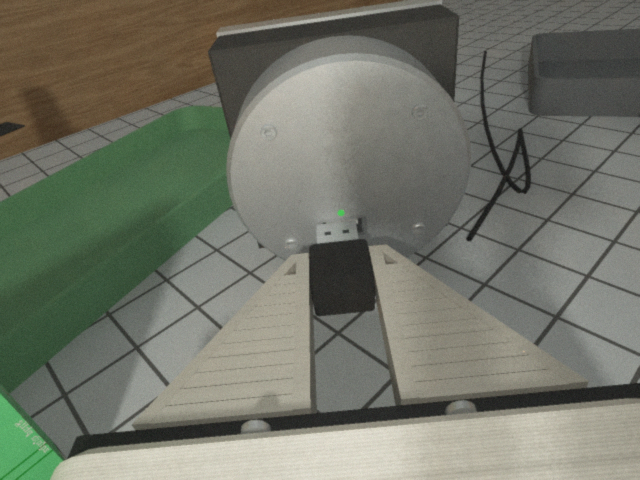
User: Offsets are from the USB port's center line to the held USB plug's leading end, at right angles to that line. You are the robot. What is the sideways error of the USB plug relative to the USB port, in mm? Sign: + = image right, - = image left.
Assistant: -1.9 mm

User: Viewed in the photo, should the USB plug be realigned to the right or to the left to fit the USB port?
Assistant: Right

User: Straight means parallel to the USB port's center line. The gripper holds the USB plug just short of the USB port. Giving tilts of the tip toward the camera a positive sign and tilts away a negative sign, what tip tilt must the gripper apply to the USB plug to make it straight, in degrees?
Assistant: +2°
